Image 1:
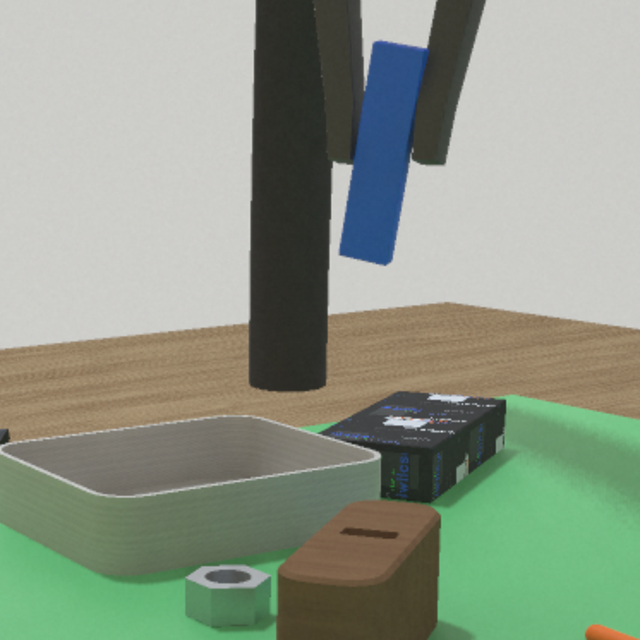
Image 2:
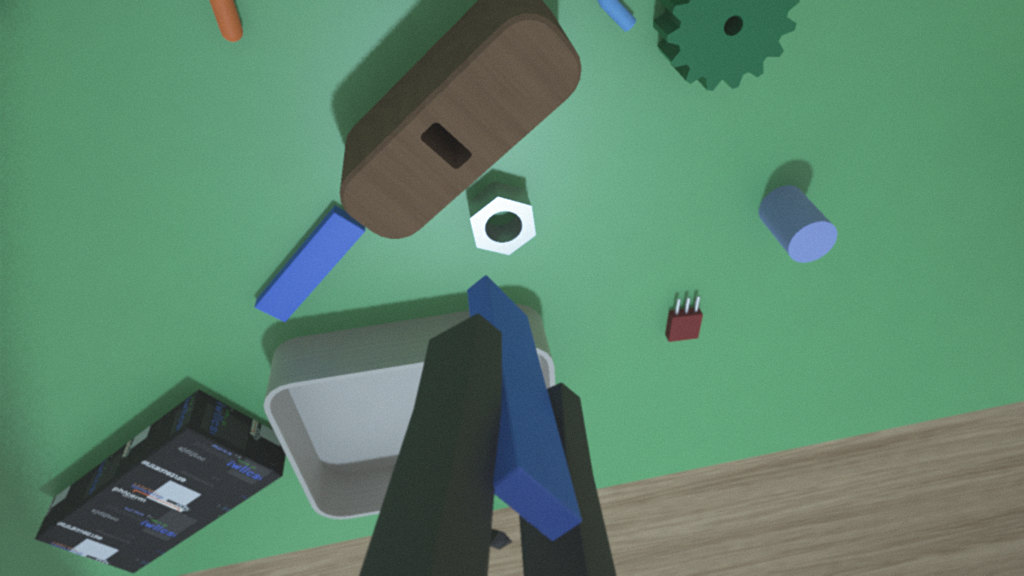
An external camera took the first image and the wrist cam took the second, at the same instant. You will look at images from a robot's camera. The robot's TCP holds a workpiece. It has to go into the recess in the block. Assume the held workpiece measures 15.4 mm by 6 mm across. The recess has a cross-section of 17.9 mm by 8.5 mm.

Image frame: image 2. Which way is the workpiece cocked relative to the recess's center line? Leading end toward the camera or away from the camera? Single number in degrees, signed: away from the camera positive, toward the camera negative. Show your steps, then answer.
If it were straight, the workpiece would be seen about 41° from end-on
It's seen about 29° from end-on
Its rear end leans 41 - 29 = 12° toward the camera, so its leading end points away from the camera
=> 12
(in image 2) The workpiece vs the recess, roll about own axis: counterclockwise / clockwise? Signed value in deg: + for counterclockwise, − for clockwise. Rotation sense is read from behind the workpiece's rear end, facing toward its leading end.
-3
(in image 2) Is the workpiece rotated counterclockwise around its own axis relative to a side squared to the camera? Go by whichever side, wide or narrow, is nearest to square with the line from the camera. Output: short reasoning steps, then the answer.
Across its leading end, its midline runs from (488, 311) to (507, 295)
Square to the camera, that would run from (485, 305) to (510, 301)
So it's rolled about 31° counterclockwise
=> Yes
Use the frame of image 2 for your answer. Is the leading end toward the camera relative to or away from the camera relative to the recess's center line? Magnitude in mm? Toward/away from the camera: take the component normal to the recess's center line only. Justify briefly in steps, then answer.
Image 2: leading end at (497, 303), recess at (446, 146)
Image 1: leading end at (365, 258), recess at (369, 533)
Let g be the gap along the axis, d the offset away from image 2's camera, and s the offset to the right in image 2
s ≈ 6.7 mm
In image 2 it looks 36.7 mm out along the axis: 0.45 g + 0.89 d - 0.03 s = 36.7
In image 1 it looks 82.1 mm out along the axis: 0.96 g + 0.21 d - 0.17 s = 82.1
Solving: g = 87.3 mm, d = -2.7 mm
=> Toward, 2.7 mm
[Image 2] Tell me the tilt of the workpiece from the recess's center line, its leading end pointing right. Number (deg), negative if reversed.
0
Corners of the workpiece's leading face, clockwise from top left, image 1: (337, 255), (344, 251), (392, 262), (386, 266)
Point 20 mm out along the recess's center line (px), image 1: (371, 471)
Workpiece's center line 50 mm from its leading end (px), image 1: (393, 91)
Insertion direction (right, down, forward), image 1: [0.01, 0.98, 0.22]
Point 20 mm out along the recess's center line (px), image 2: (450, 175)
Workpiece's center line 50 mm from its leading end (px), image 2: (525, 447)
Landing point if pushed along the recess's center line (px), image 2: (465, 135)
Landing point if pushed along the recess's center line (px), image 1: (358, 538)
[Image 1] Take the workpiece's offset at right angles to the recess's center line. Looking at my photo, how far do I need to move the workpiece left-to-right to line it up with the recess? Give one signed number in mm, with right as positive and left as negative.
+3.4 mm
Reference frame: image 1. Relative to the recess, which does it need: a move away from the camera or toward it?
away
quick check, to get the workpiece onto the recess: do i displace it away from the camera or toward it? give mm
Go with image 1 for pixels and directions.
away from the camera, 6.4 mm
